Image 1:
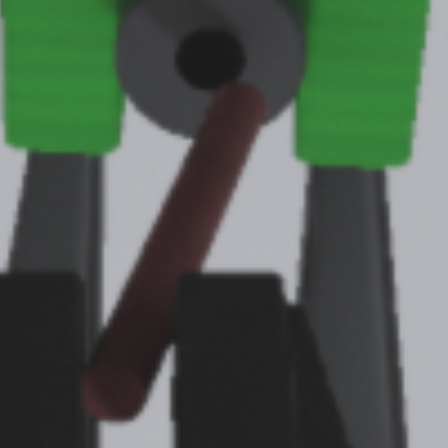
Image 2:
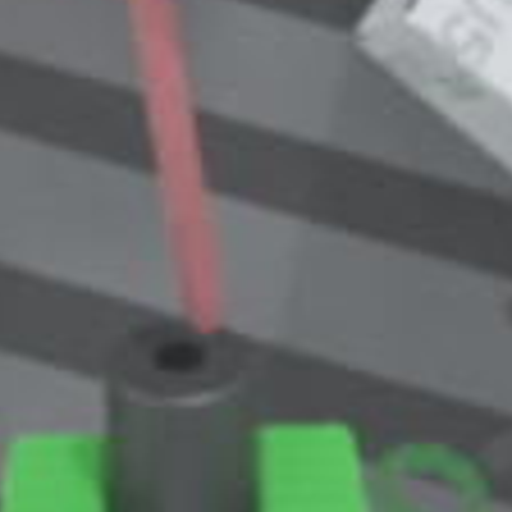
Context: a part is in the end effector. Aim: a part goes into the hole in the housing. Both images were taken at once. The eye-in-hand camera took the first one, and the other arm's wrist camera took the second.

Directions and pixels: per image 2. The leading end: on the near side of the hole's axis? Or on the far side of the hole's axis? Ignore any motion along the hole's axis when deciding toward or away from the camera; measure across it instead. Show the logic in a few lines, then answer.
Image 2: leading end at x=207, y=328, hole at x=179, y=356
Image 1: leading end at x=245, y=94, hole at x=210, y=59
Let g be the gap along the axis, d the offset away from image 2's camera, and s the offset to the right in image 2
s ≈ 2.8 mm
In image 2 it looks 2.3 mm out along the axis: 0.88 g + 0.47 d = 2.3
In image 1 it looks 2.4 mm out along the axis: 0.48 g - 0.88 d = 2.4
Solving: g = 3.2 mm, d = -1.0 mm
So: Near side

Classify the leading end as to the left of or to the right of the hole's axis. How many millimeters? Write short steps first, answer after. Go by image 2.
Leading end at x=207, y=328, hole at x=179, y=356
Gap along the axis ≈ 3.1 mm
Pushed straight in, it lands at x=208, y=362
Its miss has a component of 28.6 px right
Scale that way ≈ 10.22 px/mm
Offset = 28.6 / 10.22 = 2.8 mm
So: Right, 2.8 mm

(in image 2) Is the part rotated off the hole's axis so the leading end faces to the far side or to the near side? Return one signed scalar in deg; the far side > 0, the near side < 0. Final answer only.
-5

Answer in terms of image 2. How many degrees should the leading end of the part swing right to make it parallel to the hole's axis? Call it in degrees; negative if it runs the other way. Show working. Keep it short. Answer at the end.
Leading end at x=207, y=328
20 mm back along its center line: x=169, y=112
If it were straight, that would be at x=203, y=114
The difference has a component of 33.5 px left
At about 10.05 px/mm, that's 33.5 / 10.05 = 3.3 mm
Its rear end leans asin(3.3 / 20) = 9° that way, so its leading end points right
So: -9
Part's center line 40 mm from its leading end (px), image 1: x=126, y=361
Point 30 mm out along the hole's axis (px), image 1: x=196, y=281
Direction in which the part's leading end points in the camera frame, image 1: [0.23, -0.52, 0.82]
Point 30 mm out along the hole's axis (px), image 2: x=173, y=39
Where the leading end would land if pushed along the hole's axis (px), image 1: x=245, y=74
